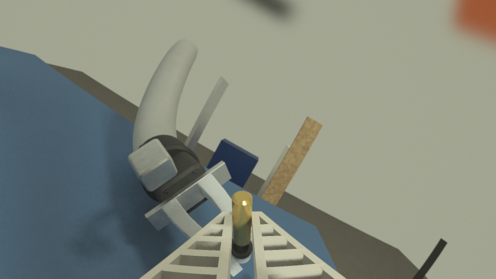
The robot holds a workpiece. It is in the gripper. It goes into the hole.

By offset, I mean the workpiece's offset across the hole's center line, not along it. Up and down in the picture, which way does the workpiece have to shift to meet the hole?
Up

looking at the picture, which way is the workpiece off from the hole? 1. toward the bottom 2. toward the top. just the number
1

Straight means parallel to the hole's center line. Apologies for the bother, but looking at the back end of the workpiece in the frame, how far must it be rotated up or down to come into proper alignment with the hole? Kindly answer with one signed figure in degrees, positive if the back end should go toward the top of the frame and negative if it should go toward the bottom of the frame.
-25°

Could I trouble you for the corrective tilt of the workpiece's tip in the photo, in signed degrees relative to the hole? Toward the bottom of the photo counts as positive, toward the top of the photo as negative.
-25°

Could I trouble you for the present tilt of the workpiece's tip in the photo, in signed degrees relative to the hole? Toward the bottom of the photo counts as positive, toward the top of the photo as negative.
+25°
